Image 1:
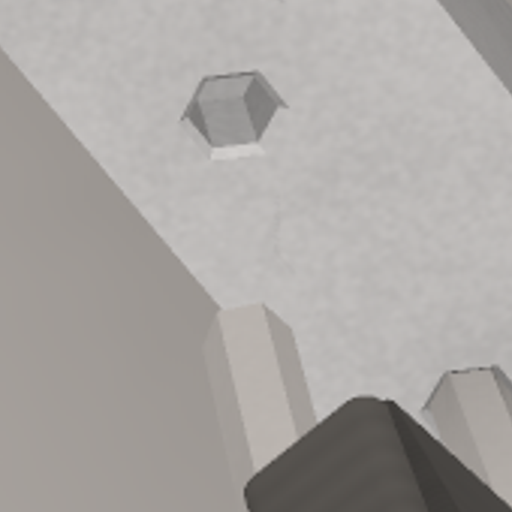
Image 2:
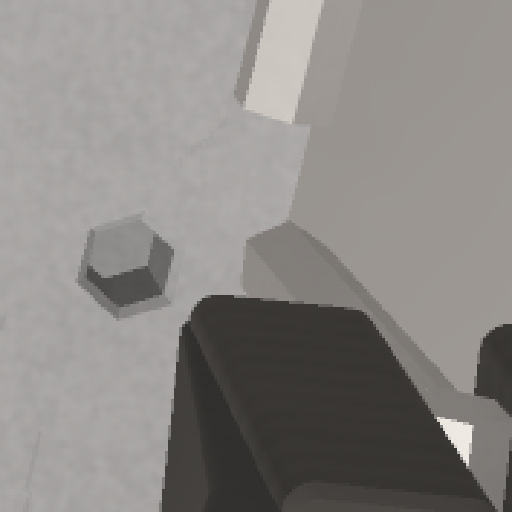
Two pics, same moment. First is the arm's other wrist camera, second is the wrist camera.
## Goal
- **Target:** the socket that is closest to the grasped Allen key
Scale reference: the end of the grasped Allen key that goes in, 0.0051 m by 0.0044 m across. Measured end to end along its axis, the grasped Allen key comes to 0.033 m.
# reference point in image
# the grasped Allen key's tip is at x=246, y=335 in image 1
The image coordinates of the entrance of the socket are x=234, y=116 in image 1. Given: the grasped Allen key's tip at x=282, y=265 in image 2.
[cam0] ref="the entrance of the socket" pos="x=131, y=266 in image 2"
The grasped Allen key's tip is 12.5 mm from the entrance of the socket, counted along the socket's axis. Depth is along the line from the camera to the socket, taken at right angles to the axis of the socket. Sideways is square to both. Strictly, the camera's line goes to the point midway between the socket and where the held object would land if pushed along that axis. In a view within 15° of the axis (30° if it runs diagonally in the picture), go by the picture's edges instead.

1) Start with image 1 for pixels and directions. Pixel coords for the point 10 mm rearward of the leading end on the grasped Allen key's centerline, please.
x=273, y=442

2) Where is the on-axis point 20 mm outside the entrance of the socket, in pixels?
x=294, y=299

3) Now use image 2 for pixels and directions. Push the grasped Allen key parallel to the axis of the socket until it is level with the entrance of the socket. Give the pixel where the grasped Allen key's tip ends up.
x=237, y=200

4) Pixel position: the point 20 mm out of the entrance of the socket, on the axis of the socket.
x=193, y=382

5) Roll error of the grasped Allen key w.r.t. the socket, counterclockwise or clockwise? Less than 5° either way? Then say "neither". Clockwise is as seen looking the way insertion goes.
Counterclockwise

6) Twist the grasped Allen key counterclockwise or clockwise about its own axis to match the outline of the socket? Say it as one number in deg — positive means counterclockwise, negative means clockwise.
-7

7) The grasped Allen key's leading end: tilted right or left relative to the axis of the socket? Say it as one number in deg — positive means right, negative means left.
-2

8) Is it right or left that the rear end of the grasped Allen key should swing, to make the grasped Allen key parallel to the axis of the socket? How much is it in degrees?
Left, 2°

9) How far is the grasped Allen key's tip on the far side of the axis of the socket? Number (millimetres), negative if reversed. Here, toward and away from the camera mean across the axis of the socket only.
-0.1

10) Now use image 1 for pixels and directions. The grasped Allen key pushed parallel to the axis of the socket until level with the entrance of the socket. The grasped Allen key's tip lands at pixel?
x=212, y=220

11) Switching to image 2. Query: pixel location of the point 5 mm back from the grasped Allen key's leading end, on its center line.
x=306, y=292

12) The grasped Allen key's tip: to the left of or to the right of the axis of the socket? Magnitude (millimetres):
Right, 7.2 mm

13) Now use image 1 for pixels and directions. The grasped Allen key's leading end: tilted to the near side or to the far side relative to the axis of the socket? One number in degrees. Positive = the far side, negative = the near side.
-1

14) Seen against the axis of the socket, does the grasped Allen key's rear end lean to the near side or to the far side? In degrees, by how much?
Far side, 1°
